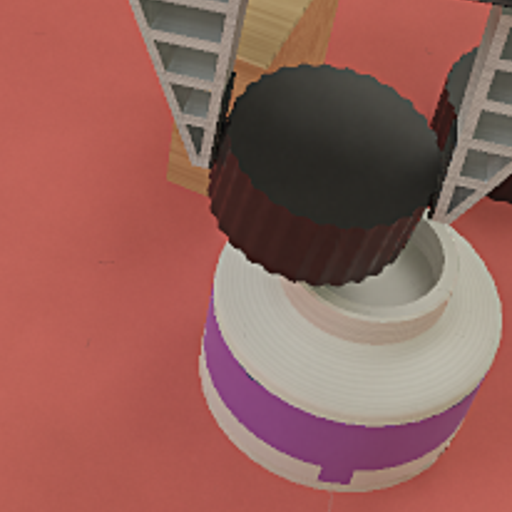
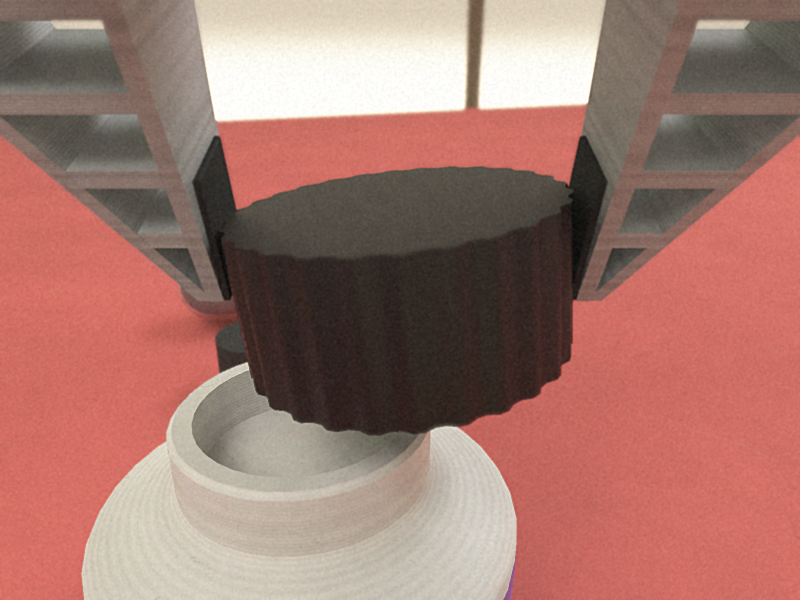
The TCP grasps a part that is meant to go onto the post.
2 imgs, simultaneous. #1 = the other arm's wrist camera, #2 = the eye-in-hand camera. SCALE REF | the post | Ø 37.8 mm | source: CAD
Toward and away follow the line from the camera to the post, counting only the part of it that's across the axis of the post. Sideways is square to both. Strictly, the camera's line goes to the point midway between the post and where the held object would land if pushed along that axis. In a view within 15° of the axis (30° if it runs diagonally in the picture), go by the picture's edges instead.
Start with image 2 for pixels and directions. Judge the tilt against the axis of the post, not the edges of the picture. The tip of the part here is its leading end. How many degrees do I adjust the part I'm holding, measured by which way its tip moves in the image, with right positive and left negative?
-6°

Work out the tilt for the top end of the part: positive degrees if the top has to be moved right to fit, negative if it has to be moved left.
+6°

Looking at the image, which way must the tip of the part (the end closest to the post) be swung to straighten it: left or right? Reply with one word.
left

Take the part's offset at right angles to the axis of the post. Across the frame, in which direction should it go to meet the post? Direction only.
left

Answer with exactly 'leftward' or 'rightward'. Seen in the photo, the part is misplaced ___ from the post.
rightward

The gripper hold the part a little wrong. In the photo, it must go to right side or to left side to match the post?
Left side
